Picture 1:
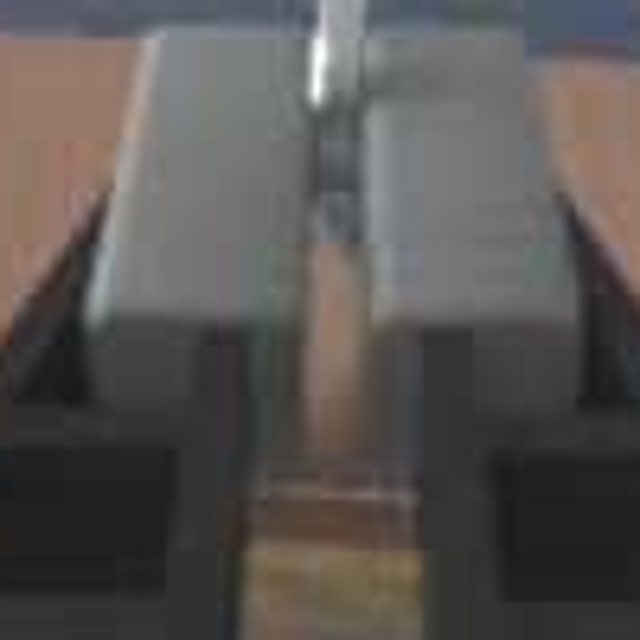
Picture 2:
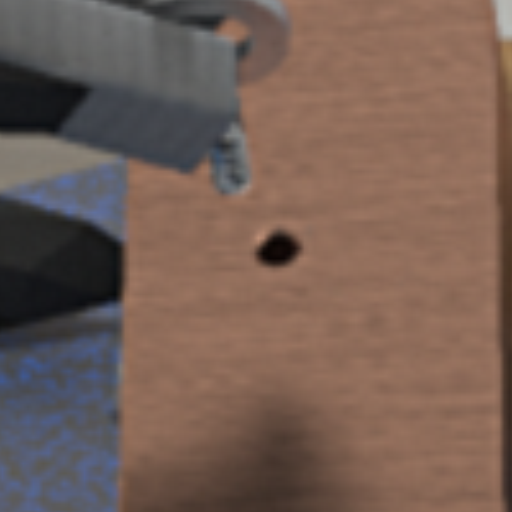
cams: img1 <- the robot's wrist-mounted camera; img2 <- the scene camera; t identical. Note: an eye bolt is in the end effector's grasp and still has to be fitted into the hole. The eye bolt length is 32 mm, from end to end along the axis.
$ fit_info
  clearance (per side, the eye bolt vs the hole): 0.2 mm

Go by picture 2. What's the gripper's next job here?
Shift the eye bolt 3.1 mm to the right and 5.2 mm away from the viewer. Then guide it straight in.
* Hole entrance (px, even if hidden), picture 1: (276, 292)
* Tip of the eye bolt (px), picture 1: (339, 234)
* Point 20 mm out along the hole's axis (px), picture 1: (260, 199)
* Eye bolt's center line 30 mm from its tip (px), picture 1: (341, 23)
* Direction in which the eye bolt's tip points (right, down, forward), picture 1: [0.00, 0.54, 0.84]
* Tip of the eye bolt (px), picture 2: (231, 179)
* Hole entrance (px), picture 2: (277, 248)
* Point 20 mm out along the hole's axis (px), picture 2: (252, 129)
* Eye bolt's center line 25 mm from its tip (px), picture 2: (207, 28)
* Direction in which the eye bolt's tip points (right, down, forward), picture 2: [0.09, 0.58, 0.81]
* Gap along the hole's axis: 19.5 mm
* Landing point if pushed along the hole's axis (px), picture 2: (255, 294)
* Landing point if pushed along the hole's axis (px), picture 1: (344, 322)
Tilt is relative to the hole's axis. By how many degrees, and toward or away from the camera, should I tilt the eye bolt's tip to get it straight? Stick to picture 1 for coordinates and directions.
2 degrees, away from the camera.
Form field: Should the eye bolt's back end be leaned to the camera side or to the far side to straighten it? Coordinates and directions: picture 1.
The back end should be leaned 2° to the camera side.
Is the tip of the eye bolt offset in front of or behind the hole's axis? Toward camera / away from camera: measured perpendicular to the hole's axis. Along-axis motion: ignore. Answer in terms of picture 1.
In front
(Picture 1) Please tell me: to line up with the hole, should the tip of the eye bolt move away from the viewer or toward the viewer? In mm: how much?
Away, 3.2 mm
